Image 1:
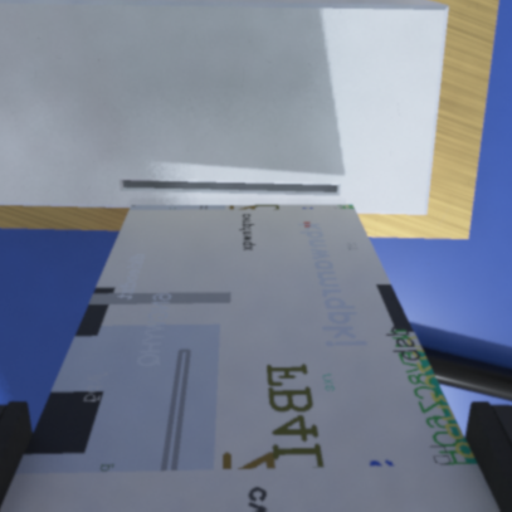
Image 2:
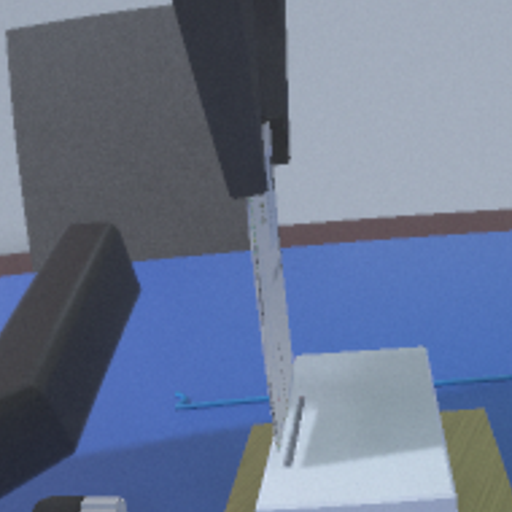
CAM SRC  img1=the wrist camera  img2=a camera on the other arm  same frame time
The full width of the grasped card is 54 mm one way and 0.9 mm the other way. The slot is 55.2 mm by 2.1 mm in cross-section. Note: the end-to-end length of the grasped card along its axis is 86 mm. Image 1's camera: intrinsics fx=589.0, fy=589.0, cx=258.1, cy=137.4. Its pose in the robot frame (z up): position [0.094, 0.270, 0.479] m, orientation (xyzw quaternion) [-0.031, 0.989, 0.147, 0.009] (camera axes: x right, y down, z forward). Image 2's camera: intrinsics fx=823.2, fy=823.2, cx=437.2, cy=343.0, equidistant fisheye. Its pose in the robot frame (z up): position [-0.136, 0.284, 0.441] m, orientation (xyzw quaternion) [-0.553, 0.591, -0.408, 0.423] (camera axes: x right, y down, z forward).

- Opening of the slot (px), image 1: (229, 187)
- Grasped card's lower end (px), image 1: (242, 206)
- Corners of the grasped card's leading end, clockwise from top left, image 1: (137, 205), (347, 203), (346, 207), (137, 208)
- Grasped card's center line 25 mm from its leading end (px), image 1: (244, 255)
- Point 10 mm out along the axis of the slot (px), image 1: (226, 202)
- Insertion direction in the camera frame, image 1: [0.03, -0.29, 0.96]
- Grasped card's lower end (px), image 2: (286, 410)
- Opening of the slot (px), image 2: (295, 428)
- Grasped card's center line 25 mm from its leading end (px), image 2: (277, 335)
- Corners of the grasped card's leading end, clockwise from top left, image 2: (291, 377), (294, 377), (280, 450), (277, 450)
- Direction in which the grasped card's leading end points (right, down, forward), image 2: [0.04, 0.93, 0.37]
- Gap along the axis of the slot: 8 mm
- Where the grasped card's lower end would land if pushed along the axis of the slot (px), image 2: (289, 433)
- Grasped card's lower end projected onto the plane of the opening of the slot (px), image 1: (244, 194)
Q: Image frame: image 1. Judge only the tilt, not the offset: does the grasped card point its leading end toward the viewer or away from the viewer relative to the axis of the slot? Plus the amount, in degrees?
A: Away, 1 degree
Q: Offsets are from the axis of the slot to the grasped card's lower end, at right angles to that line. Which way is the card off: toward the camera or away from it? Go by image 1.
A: Away from the camera, 1 mm.
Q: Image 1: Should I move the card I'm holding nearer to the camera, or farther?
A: I should move it nearer.
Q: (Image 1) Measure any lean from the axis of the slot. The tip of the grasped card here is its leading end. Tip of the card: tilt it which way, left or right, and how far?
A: 3° to the right
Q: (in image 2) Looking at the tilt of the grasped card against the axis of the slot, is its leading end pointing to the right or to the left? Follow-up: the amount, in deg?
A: 0 degrees
